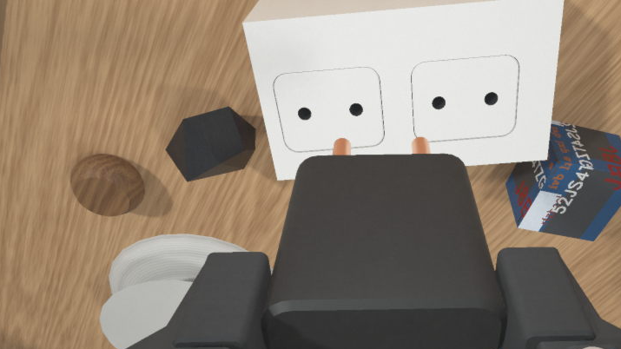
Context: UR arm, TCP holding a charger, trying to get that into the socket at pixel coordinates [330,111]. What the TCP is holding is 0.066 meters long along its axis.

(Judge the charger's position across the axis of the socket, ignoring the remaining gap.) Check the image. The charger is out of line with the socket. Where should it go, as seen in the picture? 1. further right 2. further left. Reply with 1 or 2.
2
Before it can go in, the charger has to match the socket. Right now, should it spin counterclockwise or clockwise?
counterclockwise
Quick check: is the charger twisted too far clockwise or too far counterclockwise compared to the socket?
clockwise
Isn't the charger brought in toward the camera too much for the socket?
Yes
